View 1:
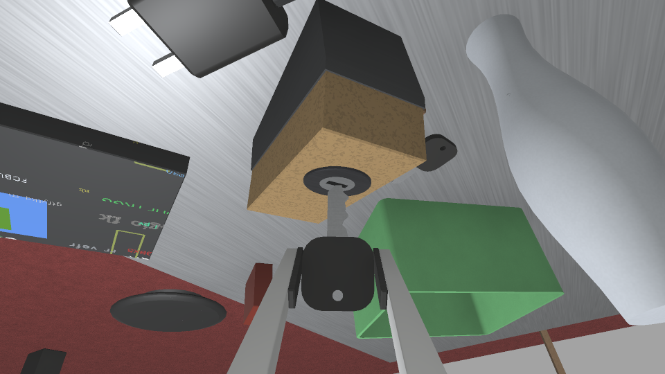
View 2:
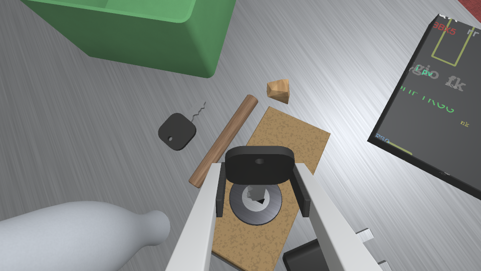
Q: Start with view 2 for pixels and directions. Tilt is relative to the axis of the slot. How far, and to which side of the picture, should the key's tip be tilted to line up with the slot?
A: 3° to the left

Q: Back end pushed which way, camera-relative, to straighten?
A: Toward the camera.

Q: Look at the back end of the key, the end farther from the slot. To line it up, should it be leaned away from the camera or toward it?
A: Toward it

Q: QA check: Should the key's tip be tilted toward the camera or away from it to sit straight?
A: The tip should be tilted 5° away from the camera.

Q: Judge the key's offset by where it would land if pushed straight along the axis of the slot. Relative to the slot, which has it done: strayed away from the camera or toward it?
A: toward

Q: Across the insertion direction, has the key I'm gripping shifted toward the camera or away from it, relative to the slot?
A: It has shifted toward the camera.

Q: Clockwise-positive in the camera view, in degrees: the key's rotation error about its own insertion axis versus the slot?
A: -28°

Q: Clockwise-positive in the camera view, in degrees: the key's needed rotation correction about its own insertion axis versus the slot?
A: 28°
